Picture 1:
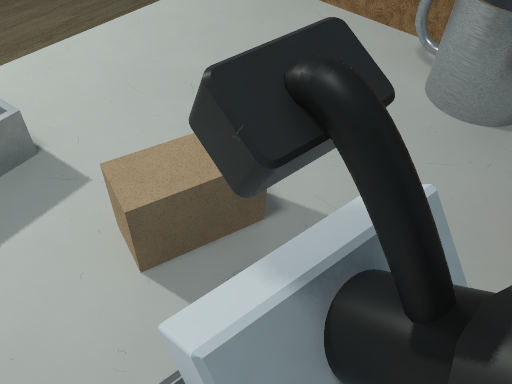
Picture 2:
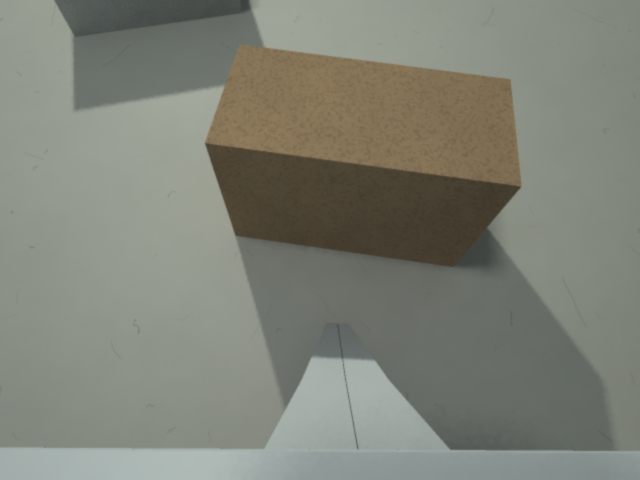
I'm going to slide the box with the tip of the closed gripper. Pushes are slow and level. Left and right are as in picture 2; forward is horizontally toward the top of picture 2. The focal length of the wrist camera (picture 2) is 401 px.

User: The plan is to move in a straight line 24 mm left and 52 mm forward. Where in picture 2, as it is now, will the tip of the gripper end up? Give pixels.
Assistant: (273, 193)

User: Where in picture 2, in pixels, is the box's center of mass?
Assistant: (356, 166)

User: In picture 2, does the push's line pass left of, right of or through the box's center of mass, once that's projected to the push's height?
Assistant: Left of it

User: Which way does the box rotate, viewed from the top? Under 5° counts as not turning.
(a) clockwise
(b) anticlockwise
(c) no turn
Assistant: a
